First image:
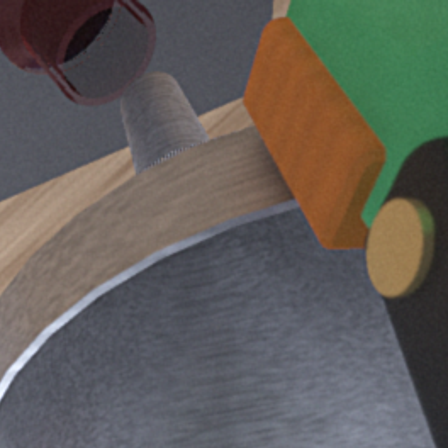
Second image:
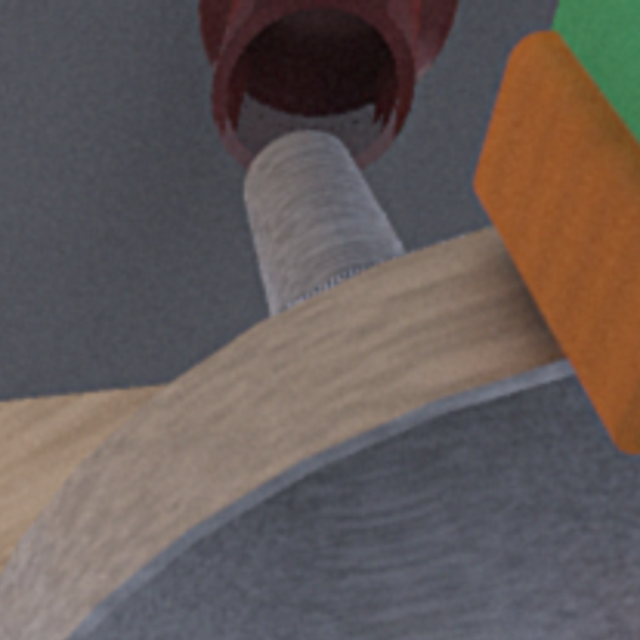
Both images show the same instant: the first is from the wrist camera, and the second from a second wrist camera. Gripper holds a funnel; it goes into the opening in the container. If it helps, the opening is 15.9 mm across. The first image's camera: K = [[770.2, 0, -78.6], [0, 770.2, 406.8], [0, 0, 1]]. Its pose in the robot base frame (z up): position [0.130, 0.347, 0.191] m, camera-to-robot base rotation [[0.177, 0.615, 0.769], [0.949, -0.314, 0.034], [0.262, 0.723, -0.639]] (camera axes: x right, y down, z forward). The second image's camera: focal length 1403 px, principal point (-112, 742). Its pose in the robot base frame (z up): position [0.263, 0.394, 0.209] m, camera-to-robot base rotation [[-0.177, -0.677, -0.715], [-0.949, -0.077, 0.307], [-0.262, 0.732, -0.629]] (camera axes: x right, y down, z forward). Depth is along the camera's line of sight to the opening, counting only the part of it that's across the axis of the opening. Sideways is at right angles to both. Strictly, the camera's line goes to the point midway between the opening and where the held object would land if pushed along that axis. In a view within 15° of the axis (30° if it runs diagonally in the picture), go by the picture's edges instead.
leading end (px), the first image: (149, 100)
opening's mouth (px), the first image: (105, 54)
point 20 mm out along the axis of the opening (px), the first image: (158, 108)
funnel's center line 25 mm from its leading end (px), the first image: (184, 188)
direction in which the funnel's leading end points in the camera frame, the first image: [0.00, -0.75, 0.66]
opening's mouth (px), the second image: (310, 94)
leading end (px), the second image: (297, 182)
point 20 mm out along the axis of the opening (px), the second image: (293, 196)
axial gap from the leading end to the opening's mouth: 17.2 mm
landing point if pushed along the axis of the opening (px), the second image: (311, 96)
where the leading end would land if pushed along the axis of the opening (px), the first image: (105, 53)

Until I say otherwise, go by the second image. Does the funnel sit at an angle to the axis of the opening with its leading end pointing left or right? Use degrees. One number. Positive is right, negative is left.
-15

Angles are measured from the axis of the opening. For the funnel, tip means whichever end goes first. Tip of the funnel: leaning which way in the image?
Left

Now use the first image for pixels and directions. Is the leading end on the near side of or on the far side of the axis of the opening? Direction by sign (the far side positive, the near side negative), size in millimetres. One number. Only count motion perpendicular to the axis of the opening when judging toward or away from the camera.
-0.2
